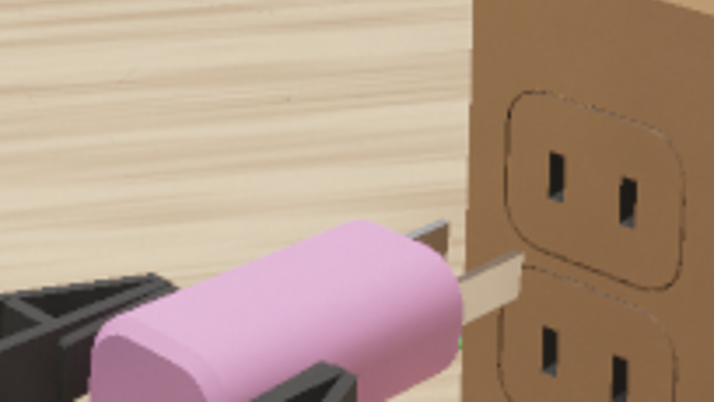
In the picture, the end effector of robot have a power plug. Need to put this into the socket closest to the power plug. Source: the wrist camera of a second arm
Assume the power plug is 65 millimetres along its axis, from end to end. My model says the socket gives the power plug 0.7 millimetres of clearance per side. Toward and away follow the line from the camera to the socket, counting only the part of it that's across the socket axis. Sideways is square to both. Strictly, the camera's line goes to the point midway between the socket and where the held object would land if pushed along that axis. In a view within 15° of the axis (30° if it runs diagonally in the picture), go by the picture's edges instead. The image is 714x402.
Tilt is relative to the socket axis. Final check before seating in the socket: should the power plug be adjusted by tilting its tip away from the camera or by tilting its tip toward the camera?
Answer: It should be adjusted by tilting its tip 3° toward the camera.
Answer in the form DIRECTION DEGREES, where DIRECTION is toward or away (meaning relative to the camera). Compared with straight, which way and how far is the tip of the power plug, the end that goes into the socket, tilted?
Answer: away 3
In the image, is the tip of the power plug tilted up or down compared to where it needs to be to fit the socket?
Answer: down
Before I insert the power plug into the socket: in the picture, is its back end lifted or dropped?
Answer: Lifted
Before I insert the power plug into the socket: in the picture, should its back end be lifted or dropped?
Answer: Dropped
